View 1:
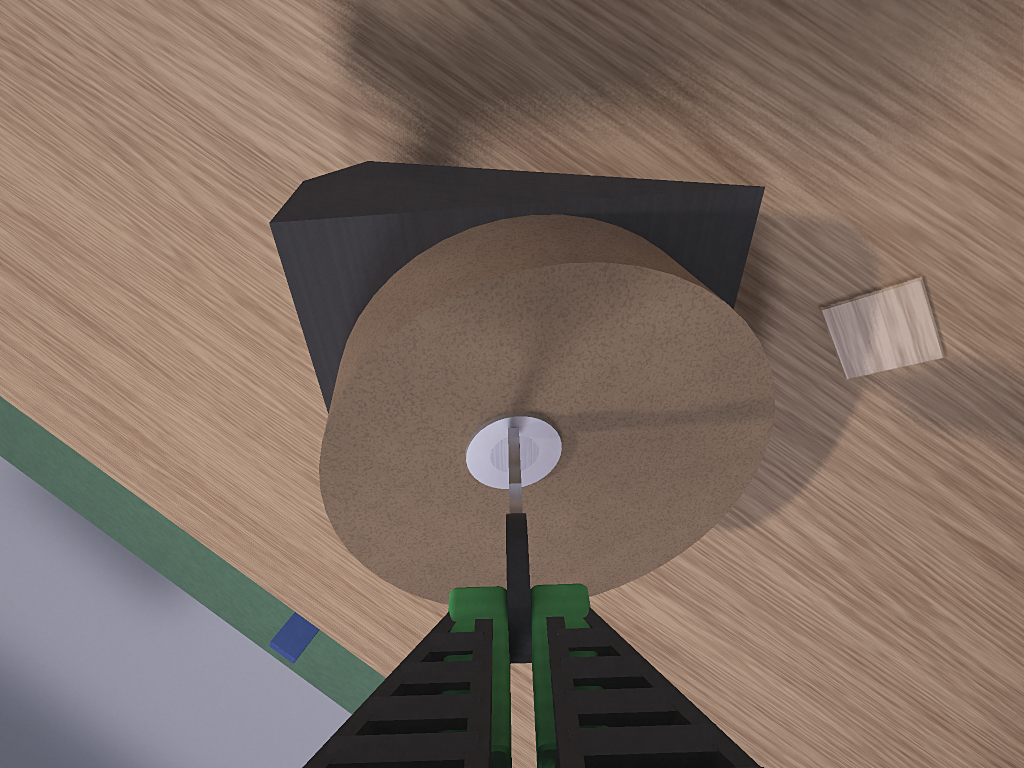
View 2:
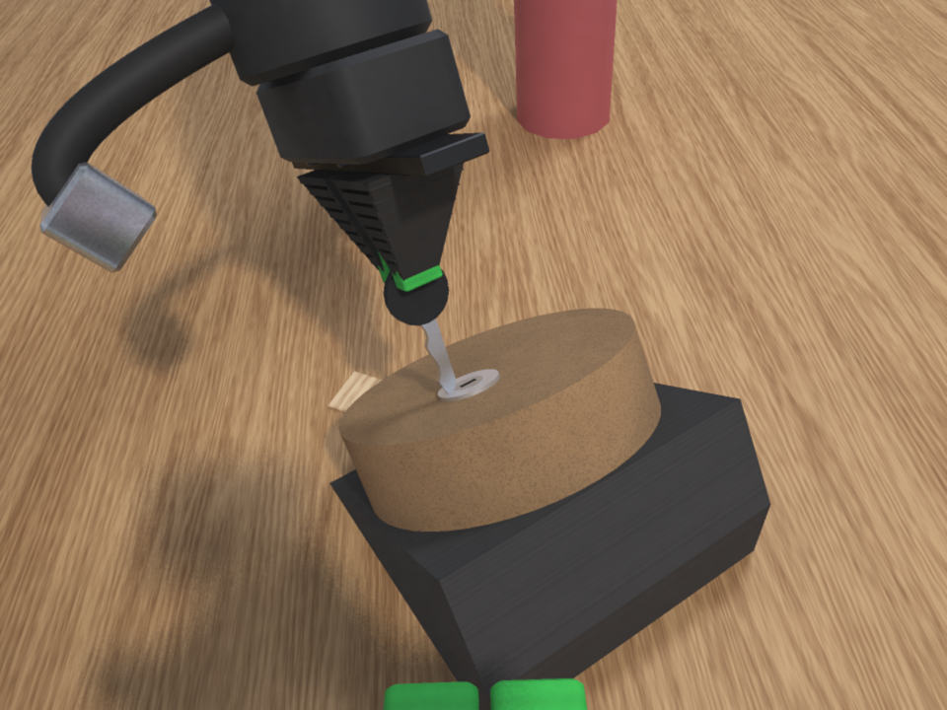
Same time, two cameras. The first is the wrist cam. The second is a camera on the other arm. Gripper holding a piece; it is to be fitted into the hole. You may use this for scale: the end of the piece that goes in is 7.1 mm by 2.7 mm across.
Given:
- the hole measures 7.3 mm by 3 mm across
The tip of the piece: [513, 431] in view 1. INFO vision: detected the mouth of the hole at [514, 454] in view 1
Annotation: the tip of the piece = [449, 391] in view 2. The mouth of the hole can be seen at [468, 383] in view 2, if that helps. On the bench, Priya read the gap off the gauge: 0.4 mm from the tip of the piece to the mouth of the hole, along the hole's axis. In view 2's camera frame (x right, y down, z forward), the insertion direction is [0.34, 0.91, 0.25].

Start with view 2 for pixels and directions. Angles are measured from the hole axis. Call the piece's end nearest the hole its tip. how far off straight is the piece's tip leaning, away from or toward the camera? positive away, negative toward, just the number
+7.9°

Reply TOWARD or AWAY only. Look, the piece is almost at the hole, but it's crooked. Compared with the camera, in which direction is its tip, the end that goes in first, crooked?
AWAY

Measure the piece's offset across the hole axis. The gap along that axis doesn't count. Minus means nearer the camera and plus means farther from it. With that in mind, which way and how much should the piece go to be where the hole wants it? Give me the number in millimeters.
+3.0 mm

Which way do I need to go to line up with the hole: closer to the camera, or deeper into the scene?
Deeper into the scene.
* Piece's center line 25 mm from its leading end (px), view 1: [515, 507]
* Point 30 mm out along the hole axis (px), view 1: [537, 548]
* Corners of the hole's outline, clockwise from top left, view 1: [508, 445], [519, 443], [520, 463], [509, 465]
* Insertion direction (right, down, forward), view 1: [-0.16, -0.56, 0.81]
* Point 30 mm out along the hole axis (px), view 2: [441, 314]
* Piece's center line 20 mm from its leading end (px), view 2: [434, 346]
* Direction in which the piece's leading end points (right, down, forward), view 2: [0.28, 0.88, 0.38]
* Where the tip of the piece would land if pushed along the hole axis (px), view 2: [449, 392]
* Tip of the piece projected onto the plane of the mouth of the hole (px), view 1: [513, 430]

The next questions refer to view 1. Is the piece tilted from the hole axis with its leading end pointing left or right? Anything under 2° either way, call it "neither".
Right

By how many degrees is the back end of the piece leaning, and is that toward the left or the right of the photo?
8.3°, toward the left.
